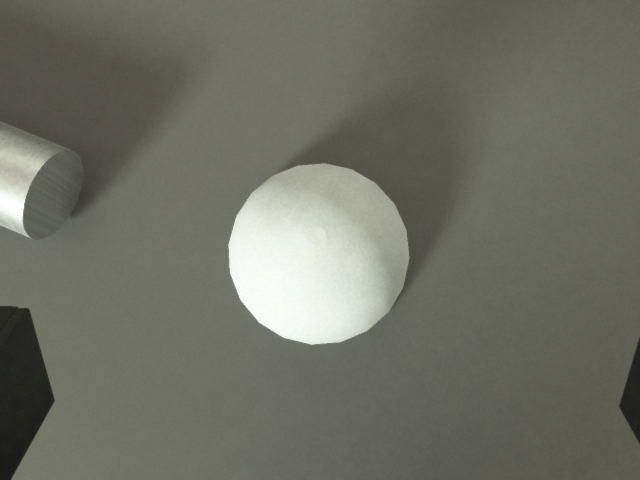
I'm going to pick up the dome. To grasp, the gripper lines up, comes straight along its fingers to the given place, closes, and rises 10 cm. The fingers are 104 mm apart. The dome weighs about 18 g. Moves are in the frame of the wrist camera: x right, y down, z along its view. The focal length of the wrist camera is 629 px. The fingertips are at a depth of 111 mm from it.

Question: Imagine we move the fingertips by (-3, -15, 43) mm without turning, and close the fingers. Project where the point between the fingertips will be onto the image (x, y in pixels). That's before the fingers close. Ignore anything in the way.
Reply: (319, 263)

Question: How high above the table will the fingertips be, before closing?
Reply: 17 mm

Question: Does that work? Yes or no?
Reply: No

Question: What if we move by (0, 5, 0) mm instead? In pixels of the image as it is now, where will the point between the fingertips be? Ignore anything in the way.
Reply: (334, 385)

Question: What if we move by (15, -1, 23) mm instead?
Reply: (403, 332)

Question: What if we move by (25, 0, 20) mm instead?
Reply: (452, 339)

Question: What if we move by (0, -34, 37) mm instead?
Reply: (330, 183)

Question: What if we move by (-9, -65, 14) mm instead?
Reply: (286, 16)
